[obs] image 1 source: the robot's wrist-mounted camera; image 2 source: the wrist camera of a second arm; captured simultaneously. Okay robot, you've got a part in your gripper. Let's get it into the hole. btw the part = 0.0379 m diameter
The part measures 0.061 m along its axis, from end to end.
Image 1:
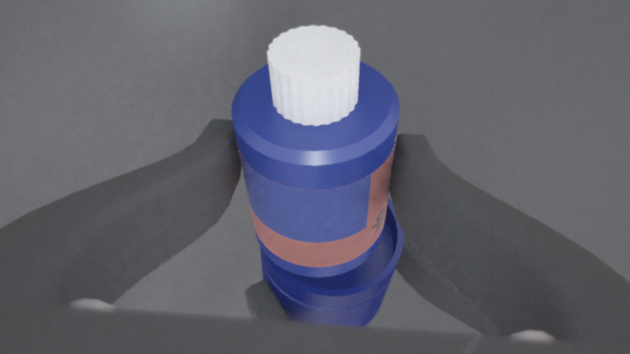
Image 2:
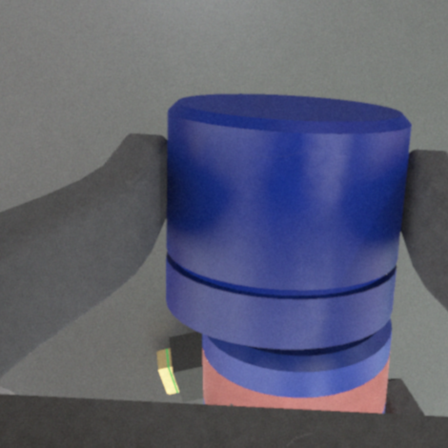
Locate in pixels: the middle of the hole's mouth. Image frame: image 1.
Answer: (331, 227)
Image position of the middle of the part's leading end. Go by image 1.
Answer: (319, 224)
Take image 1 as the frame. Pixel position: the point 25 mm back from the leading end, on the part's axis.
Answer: (317, 168)
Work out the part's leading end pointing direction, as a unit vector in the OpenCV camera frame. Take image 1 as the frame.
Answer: [0.02, 0.66, 0.75]
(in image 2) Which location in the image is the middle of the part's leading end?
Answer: (297, 308)
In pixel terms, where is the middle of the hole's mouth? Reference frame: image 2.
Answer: (279, 296)
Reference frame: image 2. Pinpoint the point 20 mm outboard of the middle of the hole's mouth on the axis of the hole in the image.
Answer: (274, 387)
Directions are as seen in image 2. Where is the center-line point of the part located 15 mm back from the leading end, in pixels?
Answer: (295, 372)
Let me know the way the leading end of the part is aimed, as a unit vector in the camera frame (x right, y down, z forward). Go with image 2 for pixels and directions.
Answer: [0.03, -0.94, -0.34]
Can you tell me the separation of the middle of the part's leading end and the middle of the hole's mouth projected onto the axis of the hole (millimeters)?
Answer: 2.9 mm
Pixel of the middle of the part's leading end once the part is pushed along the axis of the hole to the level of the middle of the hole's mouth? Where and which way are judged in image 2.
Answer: (298, 295)
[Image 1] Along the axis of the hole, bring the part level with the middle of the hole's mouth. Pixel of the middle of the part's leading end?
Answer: (318, 229)
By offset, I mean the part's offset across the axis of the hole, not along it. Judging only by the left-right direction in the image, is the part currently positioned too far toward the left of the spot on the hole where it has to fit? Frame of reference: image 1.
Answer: Yes
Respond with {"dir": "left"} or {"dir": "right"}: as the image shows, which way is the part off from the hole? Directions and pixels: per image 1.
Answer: {"dir": "left"}
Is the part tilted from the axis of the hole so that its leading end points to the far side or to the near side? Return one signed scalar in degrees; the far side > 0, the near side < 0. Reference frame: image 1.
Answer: -3
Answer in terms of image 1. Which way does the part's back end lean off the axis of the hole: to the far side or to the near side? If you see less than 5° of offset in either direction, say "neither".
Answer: neither
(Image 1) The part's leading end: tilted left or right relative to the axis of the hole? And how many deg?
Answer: Right, 5°
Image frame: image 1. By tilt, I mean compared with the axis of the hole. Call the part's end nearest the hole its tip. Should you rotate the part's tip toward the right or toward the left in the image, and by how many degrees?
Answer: Toward the left, 5°
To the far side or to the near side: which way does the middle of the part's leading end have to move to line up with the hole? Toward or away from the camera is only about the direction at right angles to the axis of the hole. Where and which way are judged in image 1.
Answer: Far side
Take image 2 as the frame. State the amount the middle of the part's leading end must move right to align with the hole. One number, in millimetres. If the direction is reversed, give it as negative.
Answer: -3.7
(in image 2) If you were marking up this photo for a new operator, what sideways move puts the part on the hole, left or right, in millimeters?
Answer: Left, 3.7 mm
